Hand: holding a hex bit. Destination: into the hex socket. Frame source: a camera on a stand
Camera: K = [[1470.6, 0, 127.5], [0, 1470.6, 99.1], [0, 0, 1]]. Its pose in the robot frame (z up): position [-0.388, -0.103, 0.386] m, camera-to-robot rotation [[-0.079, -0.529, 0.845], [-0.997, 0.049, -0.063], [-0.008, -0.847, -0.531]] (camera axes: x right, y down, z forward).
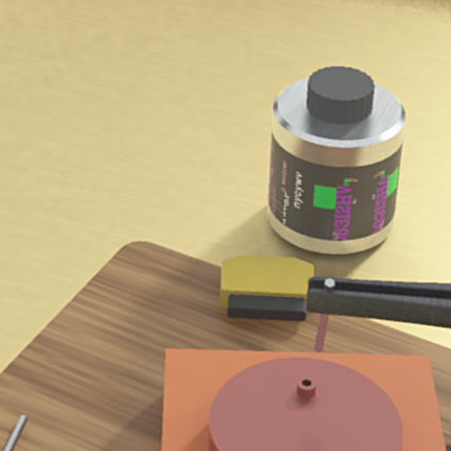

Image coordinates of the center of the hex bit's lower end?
(318, 348)
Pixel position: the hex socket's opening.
(306, 383)
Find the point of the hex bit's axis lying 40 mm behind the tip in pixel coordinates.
(329, 284)
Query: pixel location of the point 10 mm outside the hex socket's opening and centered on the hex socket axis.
(308, 361)
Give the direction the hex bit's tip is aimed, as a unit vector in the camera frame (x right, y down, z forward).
[0.01, 0.65, 0.76]
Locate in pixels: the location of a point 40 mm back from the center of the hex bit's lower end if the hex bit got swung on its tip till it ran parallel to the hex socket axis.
(325, 257)
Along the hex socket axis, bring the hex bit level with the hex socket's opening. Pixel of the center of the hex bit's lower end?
(315, 386)
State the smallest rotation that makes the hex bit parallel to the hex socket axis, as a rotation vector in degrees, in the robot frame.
[1, 17, 0]
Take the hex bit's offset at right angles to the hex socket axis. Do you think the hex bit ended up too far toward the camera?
Yes
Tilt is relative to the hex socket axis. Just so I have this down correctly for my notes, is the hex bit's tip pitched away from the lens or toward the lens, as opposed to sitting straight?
Away
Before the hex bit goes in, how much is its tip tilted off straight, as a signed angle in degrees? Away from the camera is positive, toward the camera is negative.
+17°
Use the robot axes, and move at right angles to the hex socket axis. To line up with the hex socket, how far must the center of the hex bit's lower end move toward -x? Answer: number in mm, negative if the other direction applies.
-2.1
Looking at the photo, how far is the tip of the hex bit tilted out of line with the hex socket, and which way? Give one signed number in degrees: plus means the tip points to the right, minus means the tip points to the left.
-3°
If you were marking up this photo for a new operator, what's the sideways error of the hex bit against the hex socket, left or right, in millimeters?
Right, 3.1 mm
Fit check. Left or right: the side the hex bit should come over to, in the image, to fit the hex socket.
Left
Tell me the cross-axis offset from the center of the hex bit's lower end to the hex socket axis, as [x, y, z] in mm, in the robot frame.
[2.1, 2.7, 0.0]
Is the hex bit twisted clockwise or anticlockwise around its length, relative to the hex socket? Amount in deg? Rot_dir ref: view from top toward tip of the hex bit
Can't tell exactly from this view: somewhere between 37° clockwise and 1° clockwise. A closer look or another angle would help.
